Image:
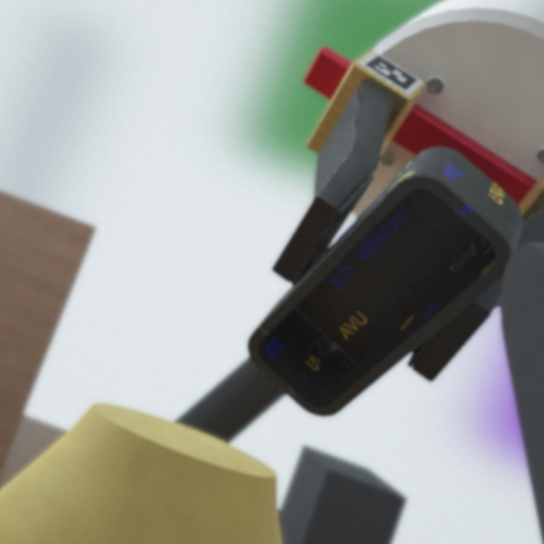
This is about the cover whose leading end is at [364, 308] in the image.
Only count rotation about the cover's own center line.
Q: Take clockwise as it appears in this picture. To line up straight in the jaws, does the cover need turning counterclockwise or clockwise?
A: counterclockwise
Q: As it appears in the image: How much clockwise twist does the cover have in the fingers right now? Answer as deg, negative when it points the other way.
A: 9
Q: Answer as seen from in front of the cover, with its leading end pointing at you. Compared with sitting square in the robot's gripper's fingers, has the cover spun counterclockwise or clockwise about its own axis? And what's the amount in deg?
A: clockwise, 9 degrees
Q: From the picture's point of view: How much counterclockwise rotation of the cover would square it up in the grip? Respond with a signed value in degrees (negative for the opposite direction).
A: 9
